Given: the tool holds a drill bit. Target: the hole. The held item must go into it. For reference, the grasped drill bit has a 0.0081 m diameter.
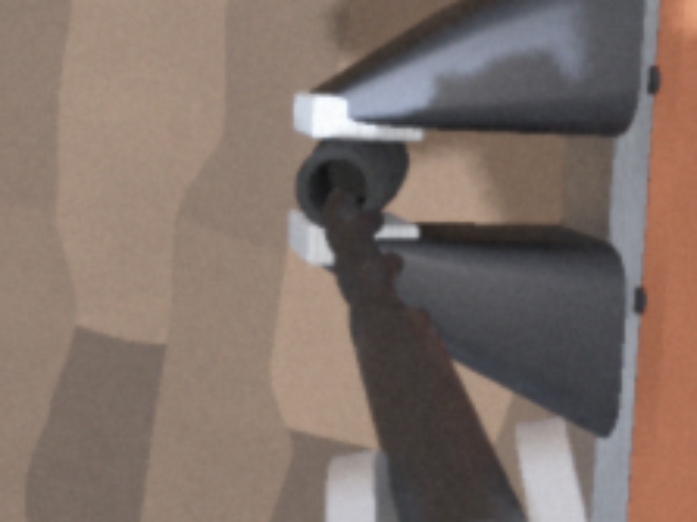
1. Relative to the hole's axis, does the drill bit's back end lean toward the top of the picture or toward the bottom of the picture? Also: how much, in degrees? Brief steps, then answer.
Leading end at (349,213)
50 mm back along its center line: (392,332)
If it were straight, that would be at (291,285)
The difference has a component of 46.4 px toward the bottom of the picture
At about 10.2 px/mm, that's 46.4 / 10.2 = 4.5 mm
Its back end leans asin(4.5 / 50) = 5° that way, so its leading end points toward the top of the picture
=> Down, 5°
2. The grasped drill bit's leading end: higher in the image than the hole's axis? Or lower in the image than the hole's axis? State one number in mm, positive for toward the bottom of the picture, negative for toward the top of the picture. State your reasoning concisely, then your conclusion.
Leading end at (349,213), hole at (337,189)
Gap along the axis ≈ 11.8 mm
Pushed straight in, it lands at (358,201)
Its miss has a component of 12.2 px toward the bottom of the picture
Scale that way ≈ 6.9 px/mm
Offset = 12.2 / 6.9 = 1.8 mm
=> +1.8
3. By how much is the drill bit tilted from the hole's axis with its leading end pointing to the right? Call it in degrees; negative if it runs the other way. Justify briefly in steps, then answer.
Leading end at (349,213)
50 mm back along its center line: (392,332)
If it were straight, that would be at (291,285)
The difference has a component of 99.7 px to the right
At about 10.32 px/mm, that's 99.7 / 10.32 = 9.7 mm
Its back end leans asin(9.7 / 50) = 11° that way, so its leading end points to the left
=> -11
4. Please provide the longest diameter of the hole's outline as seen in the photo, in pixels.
61 px
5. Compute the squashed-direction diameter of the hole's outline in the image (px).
60 px
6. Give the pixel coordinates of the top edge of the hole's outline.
(337,158)
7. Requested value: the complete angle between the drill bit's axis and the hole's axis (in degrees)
12°
